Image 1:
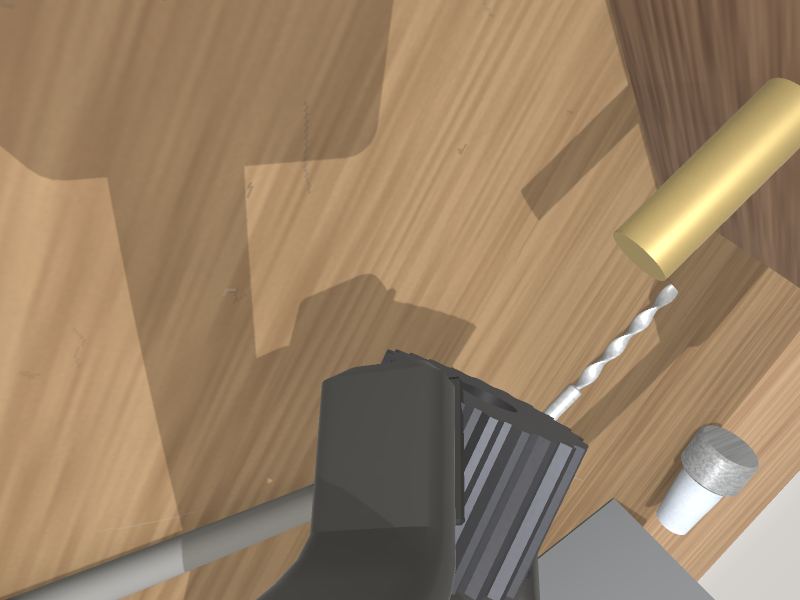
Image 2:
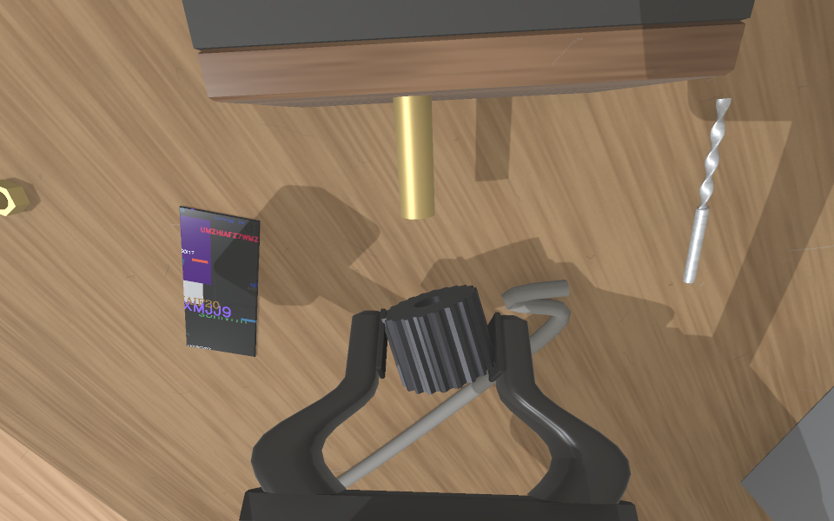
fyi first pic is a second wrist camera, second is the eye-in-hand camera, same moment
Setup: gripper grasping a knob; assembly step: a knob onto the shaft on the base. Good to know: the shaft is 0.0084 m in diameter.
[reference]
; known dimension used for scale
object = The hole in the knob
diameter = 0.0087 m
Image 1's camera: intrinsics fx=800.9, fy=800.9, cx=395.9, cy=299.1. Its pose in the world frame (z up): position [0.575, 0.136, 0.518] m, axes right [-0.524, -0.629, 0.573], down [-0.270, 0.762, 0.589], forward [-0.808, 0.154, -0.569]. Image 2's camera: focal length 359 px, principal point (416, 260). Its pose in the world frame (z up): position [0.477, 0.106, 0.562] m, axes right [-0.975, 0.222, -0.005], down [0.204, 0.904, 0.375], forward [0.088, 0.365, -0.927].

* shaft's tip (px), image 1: (638, 256)
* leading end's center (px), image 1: (486, 396)
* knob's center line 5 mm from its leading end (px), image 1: (469, 432)
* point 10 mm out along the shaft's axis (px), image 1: (580, 314)
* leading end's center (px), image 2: (428, 301)
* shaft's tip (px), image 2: (417, 214)
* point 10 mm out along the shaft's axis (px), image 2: (419, 252)
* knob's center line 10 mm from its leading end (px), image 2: (438, 335)
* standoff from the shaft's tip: 25.2 mm
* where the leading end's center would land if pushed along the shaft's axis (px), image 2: (424, 212)
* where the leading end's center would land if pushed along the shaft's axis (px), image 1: (630, 254)
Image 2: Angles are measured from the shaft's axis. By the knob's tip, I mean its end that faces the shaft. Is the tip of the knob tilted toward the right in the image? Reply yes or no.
no
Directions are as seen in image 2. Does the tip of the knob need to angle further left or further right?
Further right
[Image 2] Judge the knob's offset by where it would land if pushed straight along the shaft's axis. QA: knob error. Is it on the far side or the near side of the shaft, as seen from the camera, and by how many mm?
Far side, 1.8 mm
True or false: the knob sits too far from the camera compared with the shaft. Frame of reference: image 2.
True
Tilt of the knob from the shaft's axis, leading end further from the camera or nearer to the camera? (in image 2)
further
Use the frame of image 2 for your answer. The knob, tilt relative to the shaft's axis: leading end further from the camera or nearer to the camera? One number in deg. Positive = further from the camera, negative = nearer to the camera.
15.6
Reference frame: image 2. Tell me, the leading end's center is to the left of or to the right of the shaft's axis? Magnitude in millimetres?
right, 1.7 mm
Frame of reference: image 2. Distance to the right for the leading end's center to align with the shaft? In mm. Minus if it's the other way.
-1.7
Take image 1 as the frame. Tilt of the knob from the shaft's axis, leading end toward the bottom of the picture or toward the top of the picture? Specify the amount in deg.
up, 20.0°
